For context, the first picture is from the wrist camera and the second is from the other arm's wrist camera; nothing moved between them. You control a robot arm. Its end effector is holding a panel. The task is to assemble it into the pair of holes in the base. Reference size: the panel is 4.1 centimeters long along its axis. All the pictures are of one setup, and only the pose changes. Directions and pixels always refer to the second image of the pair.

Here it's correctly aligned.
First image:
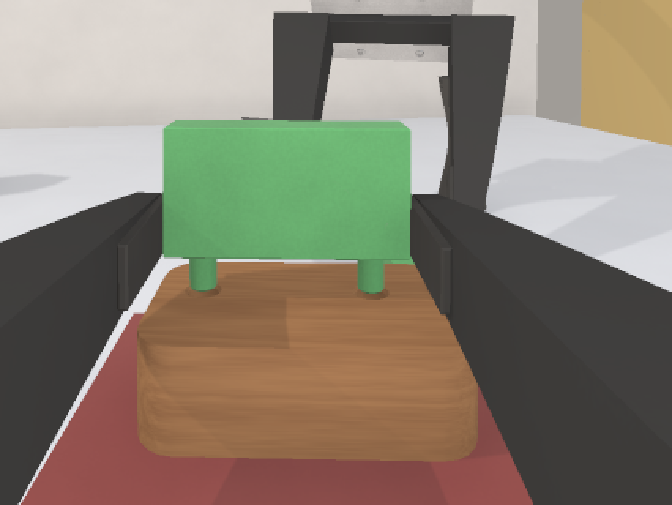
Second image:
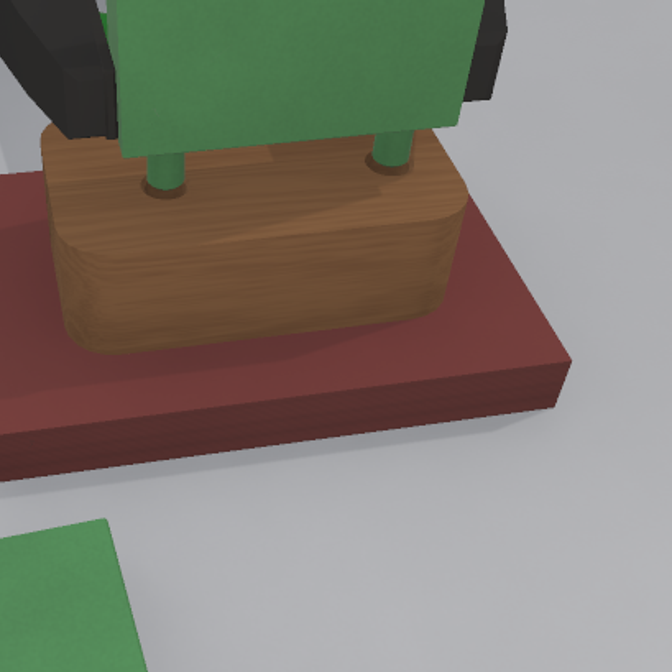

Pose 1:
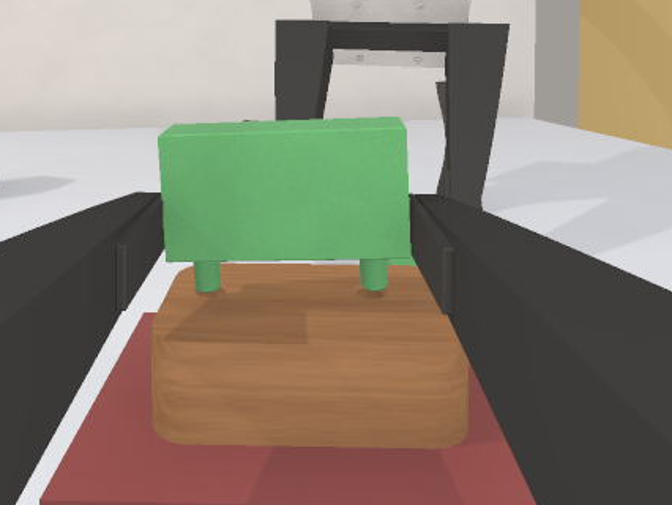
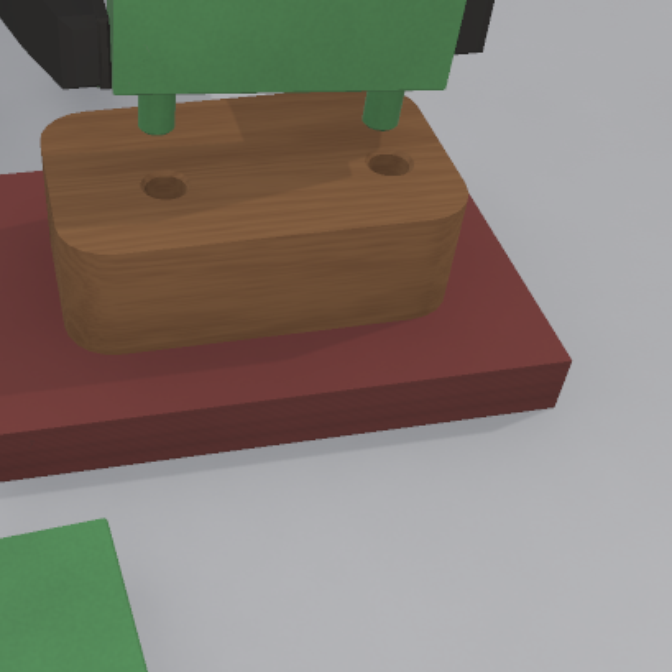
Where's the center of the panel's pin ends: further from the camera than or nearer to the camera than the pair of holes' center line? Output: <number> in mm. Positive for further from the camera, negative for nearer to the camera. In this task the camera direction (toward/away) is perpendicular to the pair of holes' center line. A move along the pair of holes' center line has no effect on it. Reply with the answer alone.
7.9

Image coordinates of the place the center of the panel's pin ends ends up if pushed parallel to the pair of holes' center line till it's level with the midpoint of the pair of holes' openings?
(267, 148)

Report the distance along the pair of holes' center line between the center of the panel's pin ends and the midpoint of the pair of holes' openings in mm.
4.6 mm

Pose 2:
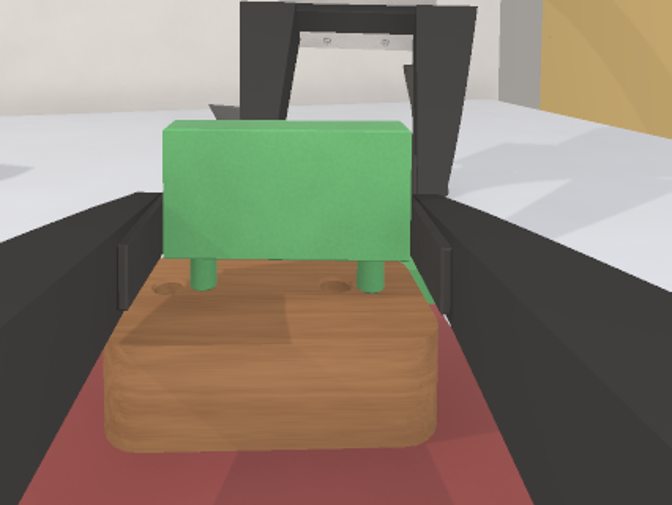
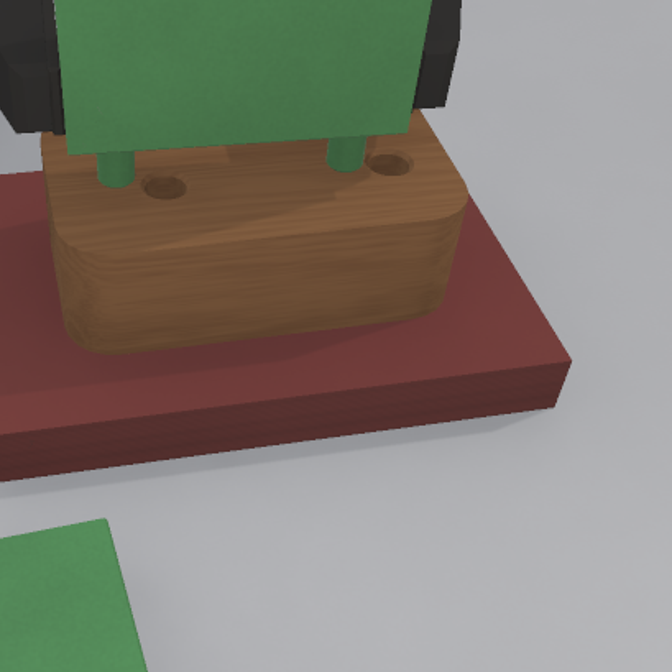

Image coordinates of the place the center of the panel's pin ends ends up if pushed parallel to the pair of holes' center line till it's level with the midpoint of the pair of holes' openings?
(231, 172)

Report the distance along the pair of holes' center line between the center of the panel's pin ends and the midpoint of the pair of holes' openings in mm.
0.2 mm
